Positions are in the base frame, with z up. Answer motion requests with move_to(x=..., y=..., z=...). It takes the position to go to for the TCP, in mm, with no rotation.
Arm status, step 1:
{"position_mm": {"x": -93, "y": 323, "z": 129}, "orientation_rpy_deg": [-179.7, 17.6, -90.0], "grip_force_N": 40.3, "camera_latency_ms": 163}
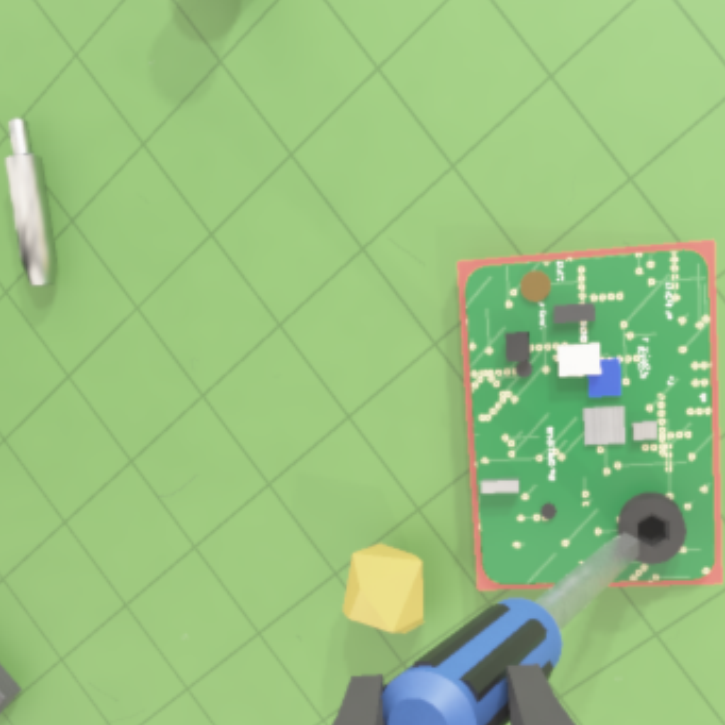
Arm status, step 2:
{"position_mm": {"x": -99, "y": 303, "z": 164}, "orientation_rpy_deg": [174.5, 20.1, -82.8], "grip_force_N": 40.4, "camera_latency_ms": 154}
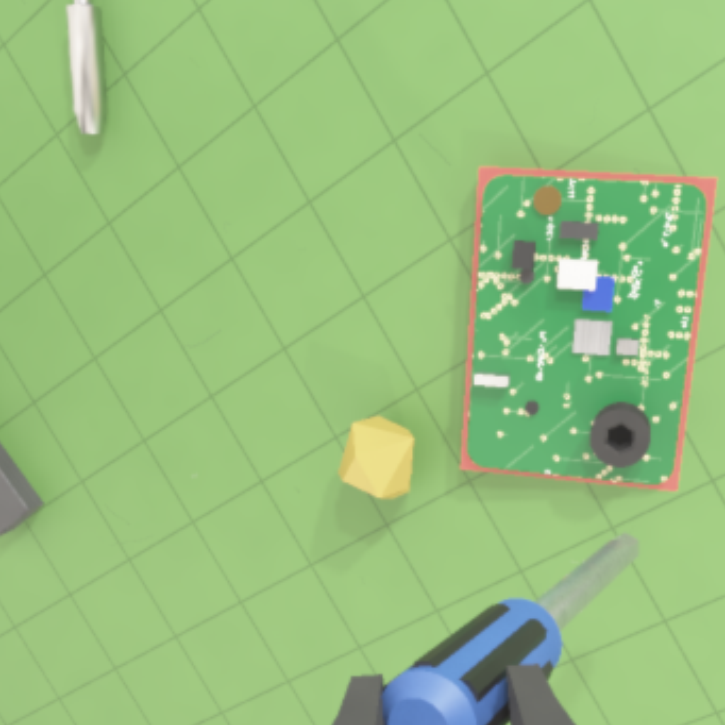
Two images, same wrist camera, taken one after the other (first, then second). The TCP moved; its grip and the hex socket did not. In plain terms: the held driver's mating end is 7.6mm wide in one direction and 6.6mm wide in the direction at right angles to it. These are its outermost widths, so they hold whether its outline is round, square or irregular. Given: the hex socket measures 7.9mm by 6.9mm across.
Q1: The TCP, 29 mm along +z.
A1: move_to(x=-99, y=303, z=193)
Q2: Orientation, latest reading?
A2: [174.5, 20.1, -82.8]
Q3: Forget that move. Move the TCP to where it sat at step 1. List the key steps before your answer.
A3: Now at {"x": -99, "y": 303, "z": 164}
Move by {"x": 6, "y": 20, "z": -35}
x: -99 + 6 = -93
y: 303 + 20 = 323
z: 164 - 35 = 129
Answer: move_to(x=-93, y=323, z=129)
